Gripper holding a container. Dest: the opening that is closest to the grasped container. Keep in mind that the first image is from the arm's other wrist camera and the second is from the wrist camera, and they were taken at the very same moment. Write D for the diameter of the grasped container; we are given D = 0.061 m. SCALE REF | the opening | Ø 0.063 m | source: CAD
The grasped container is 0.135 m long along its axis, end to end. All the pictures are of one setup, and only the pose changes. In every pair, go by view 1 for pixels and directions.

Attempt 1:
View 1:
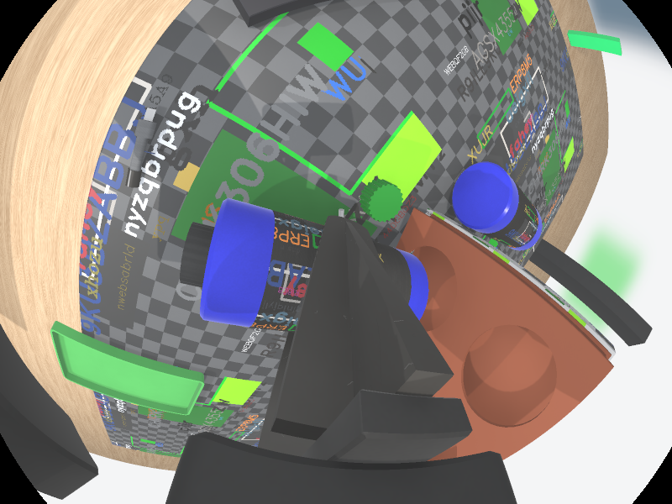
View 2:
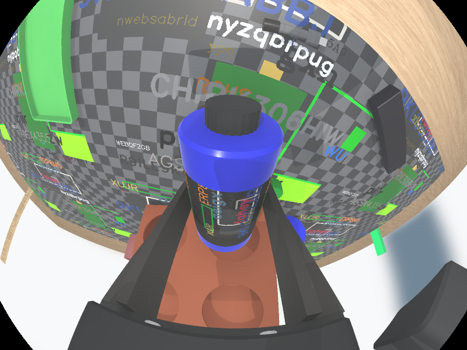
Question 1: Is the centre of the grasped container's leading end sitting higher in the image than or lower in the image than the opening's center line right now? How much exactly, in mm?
3.8 mm lower
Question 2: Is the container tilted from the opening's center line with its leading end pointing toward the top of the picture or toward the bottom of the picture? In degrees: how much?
7° down
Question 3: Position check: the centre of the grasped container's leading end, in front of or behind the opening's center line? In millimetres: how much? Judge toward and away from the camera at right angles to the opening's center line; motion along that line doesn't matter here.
9.2 mm behind
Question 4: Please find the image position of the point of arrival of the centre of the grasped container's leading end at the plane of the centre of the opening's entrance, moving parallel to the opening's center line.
[411, 293]

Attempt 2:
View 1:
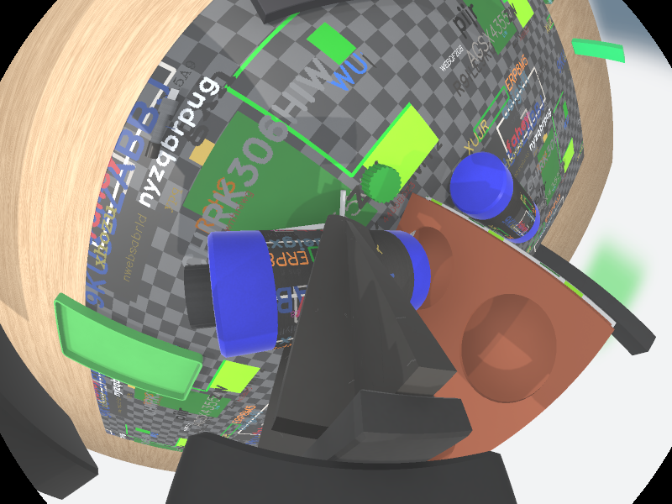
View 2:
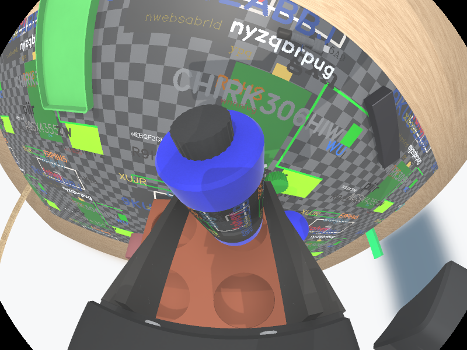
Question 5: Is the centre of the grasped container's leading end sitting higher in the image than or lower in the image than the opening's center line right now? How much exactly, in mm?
6.2 mm lower
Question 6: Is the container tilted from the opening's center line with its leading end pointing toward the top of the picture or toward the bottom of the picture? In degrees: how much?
11° up
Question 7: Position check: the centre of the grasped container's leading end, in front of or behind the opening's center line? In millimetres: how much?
4.7 mm behind
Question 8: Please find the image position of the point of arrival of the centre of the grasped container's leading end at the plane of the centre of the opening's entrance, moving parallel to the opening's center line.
[413, 274]

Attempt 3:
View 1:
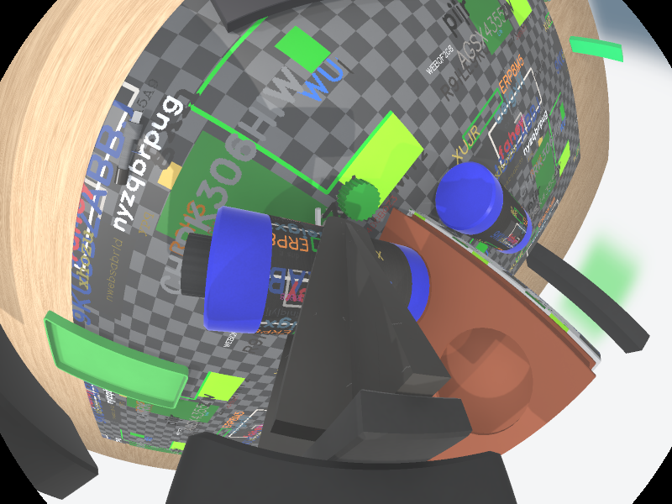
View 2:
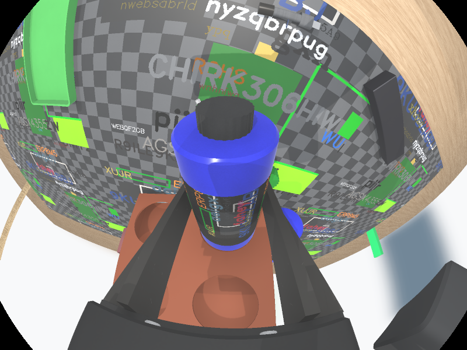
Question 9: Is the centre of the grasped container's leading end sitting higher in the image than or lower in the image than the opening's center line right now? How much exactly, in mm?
0.2 mm higher
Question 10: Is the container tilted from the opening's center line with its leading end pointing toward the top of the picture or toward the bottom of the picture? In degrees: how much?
1° down
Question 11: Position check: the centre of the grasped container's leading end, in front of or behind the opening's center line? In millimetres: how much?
0.9 mm in front
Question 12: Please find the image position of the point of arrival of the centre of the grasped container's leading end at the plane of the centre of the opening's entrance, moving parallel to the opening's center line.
[398, 288]

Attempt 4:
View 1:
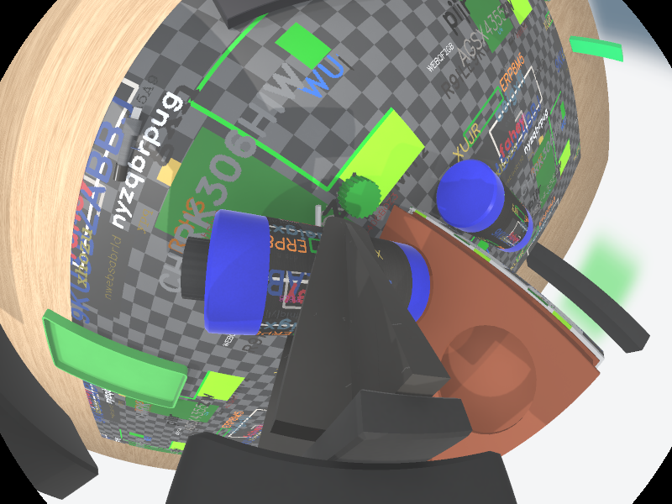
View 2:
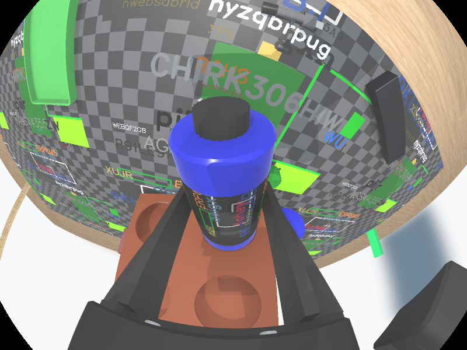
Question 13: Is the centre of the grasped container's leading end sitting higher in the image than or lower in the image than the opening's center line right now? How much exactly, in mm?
0.0 mm
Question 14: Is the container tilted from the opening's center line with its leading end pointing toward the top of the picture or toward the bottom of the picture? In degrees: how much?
0°
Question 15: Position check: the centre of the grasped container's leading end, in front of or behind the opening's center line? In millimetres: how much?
0.0 mm
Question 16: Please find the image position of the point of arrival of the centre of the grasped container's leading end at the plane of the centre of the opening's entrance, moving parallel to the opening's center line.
[398, 286]

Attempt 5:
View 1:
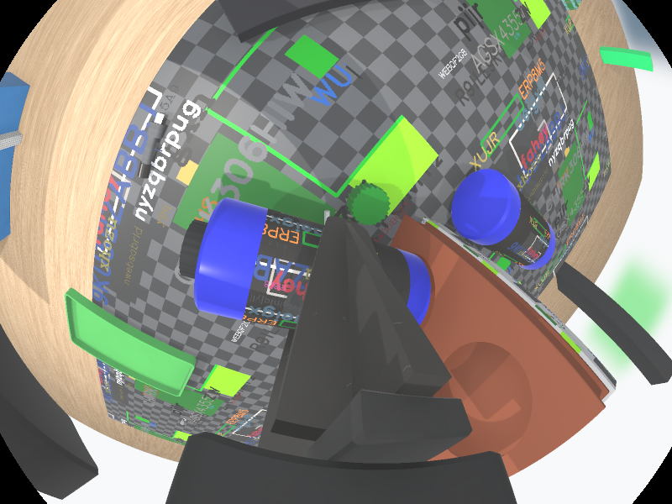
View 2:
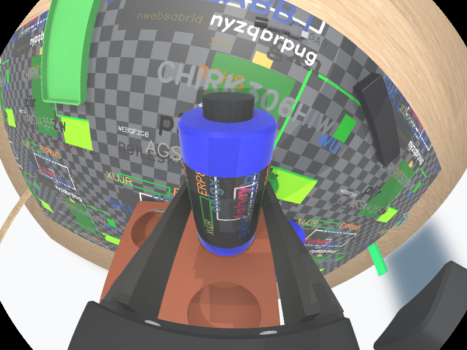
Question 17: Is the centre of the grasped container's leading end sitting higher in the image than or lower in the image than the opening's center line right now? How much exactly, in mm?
0.2 mm lower
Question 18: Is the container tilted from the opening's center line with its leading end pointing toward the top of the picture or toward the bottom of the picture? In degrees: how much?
2° down
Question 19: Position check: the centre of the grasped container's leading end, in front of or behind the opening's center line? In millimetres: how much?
0.3 mm in front
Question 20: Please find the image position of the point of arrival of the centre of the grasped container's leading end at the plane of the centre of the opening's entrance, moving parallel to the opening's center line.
[402, 297]
